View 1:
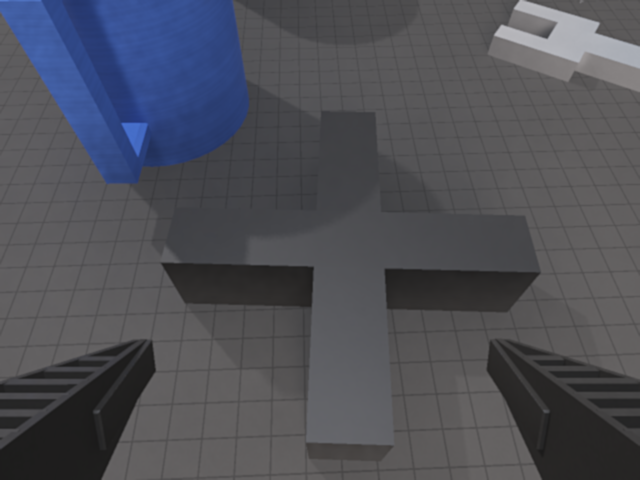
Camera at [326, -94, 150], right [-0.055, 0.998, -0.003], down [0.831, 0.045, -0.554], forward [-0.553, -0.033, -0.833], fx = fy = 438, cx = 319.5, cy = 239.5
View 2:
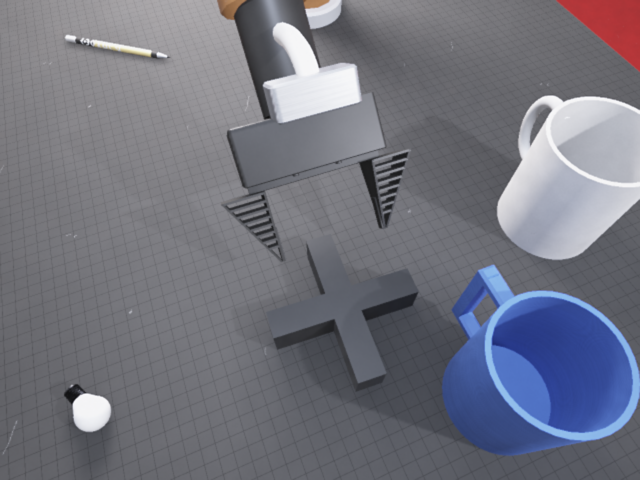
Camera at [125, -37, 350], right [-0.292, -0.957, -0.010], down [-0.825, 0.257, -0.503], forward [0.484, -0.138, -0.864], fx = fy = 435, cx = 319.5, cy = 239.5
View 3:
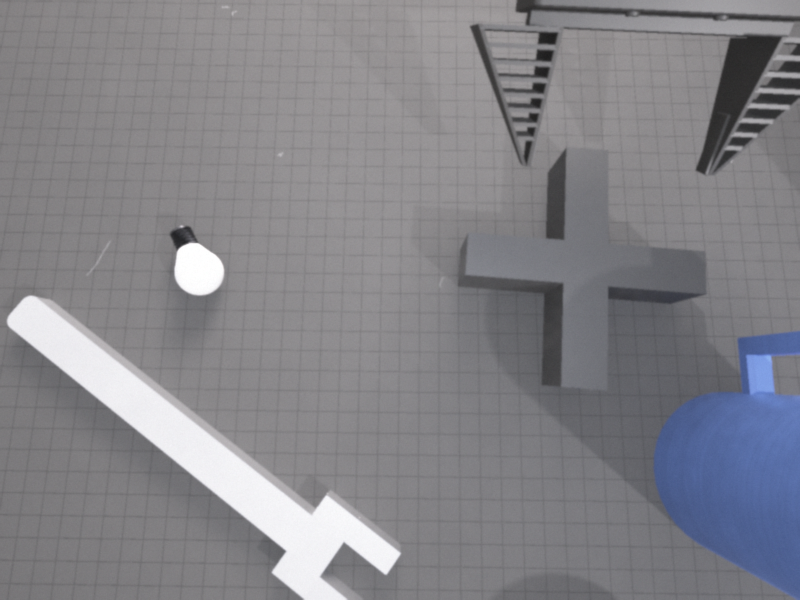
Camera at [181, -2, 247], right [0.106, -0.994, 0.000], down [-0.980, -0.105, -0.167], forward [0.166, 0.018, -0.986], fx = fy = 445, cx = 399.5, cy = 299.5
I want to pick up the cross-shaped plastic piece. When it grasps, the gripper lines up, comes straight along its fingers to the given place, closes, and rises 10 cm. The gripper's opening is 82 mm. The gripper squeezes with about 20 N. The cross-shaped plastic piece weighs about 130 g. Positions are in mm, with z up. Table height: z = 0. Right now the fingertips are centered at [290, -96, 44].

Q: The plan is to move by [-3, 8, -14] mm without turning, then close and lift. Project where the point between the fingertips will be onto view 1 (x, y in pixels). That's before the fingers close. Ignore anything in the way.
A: [349, 361]

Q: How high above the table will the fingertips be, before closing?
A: 30 mm

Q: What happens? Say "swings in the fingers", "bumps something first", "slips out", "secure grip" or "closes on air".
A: secure grip

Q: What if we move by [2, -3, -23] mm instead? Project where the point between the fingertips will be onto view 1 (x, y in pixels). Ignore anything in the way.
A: [311, 387]

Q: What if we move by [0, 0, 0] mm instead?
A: [321, 354]

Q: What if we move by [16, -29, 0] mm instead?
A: [190, 418]

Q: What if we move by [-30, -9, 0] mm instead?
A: [294, 249]

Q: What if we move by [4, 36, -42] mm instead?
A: [433, 416]

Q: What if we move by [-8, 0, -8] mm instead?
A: [322, 335]

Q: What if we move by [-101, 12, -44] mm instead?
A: [359, 172]
